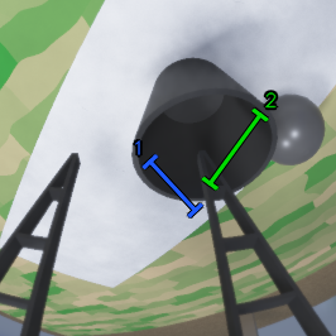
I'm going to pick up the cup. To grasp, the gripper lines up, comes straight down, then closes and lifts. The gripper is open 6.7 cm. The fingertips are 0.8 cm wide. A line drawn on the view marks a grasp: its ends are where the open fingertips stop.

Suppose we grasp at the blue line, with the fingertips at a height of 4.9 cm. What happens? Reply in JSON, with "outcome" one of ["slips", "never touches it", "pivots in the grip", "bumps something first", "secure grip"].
{"outcome": "bumps something first"}
